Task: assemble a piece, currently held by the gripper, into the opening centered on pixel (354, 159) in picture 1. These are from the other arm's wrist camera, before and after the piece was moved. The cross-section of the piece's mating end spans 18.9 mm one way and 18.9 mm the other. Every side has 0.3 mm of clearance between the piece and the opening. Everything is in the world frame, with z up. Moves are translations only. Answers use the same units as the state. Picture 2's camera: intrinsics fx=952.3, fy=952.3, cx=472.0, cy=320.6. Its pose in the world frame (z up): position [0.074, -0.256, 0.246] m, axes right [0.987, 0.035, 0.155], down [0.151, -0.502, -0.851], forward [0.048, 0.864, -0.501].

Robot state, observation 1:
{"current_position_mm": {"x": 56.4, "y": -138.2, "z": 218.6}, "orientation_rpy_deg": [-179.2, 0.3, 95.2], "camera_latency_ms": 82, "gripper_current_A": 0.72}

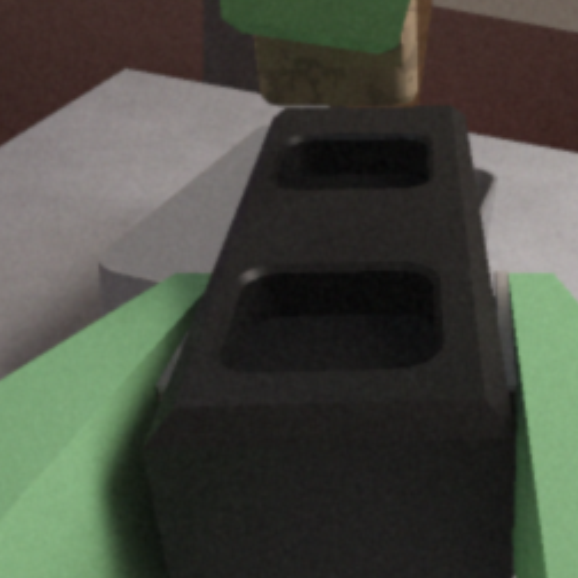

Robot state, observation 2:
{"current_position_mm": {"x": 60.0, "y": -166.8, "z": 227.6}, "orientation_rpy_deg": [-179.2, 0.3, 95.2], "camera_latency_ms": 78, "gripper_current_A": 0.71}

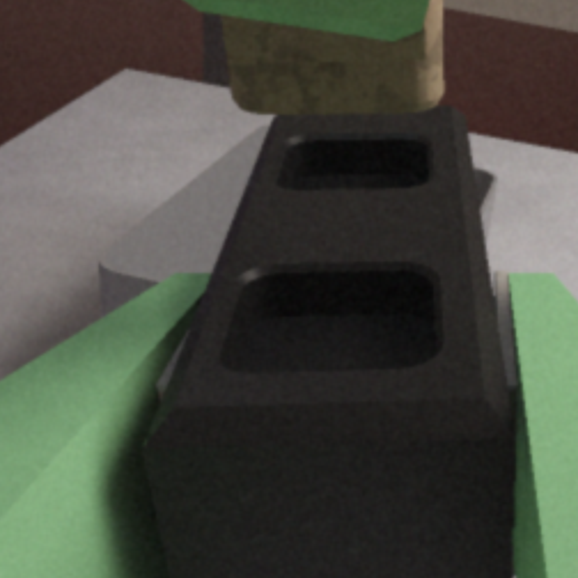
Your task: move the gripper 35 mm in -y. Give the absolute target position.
{"x": 60.0, "y": -201.8, "z": 227.6}
